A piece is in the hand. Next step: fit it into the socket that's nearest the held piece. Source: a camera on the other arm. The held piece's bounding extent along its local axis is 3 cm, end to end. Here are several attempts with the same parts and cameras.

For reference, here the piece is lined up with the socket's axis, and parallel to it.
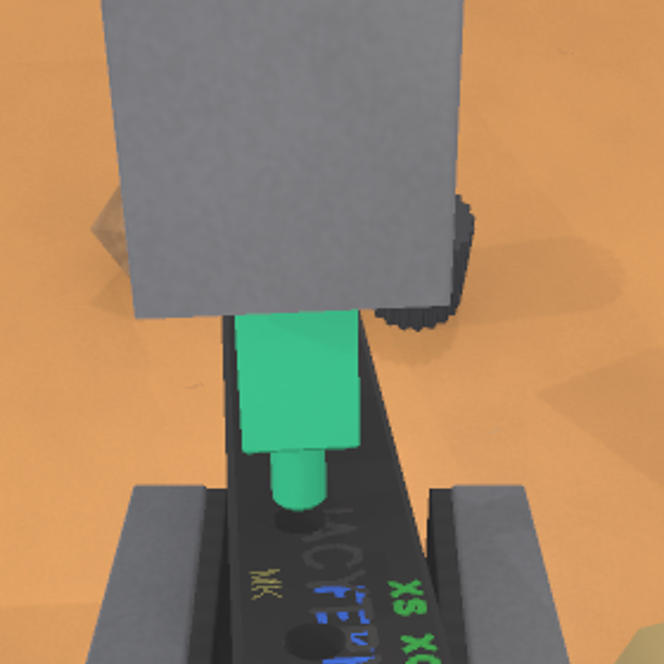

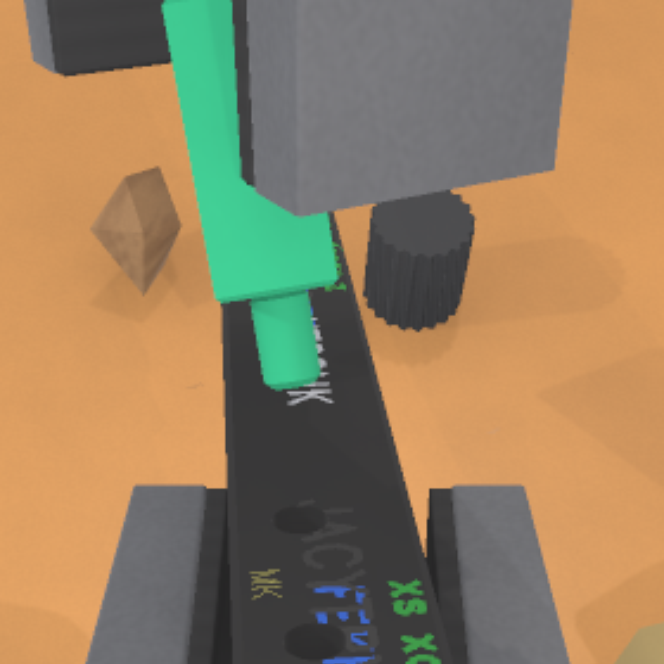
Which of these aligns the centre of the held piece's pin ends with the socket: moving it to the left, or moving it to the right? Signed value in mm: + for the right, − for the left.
-1

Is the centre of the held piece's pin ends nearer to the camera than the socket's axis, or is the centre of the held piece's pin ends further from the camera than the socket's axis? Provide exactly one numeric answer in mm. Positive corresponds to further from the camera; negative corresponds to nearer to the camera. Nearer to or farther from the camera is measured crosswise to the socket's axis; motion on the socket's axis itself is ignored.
-3

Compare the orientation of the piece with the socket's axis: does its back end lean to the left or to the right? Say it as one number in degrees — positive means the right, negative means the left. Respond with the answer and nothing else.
-8

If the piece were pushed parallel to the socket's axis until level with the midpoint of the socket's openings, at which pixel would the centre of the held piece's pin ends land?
(295, 442)

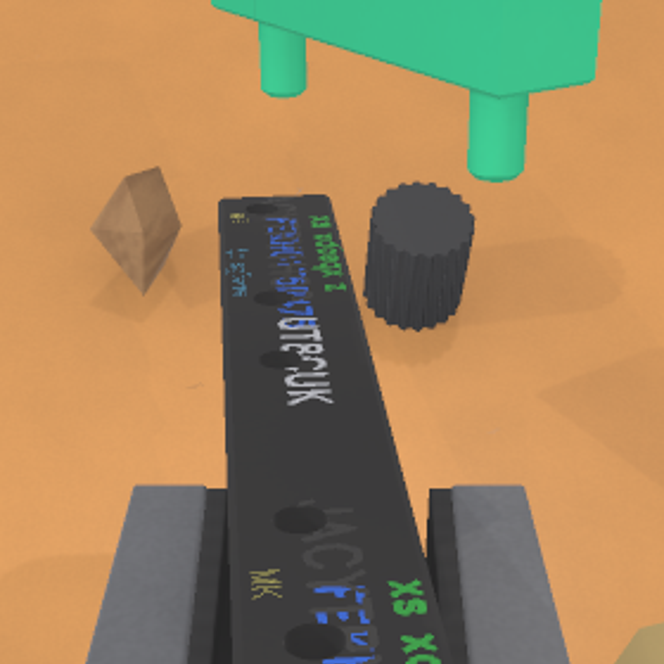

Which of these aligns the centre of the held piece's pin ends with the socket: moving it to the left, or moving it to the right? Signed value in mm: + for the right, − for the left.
-9

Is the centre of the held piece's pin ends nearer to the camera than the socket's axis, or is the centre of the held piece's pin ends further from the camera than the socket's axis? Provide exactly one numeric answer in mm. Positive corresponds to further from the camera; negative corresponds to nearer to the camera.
7

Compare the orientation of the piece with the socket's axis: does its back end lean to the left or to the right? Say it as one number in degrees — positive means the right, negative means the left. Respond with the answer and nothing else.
0

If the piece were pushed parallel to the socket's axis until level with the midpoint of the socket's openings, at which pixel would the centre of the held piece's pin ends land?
(378, 400)

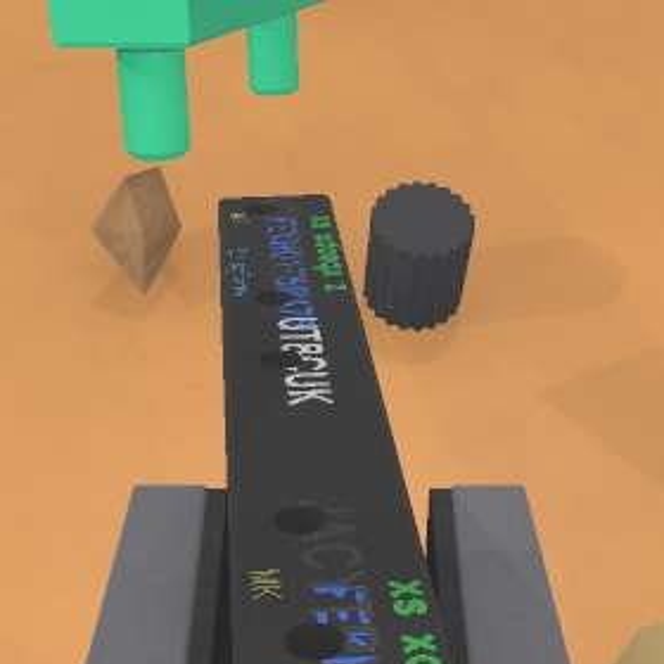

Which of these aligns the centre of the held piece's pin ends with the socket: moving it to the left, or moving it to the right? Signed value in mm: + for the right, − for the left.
5

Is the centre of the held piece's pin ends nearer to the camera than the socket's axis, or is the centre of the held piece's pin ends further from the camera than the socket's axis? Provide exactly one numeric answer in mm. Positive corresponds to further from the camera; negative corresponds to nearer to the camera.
-5

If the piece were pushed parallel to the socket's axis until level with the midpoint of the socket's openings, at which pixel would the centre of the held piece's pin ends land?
(244, 457)
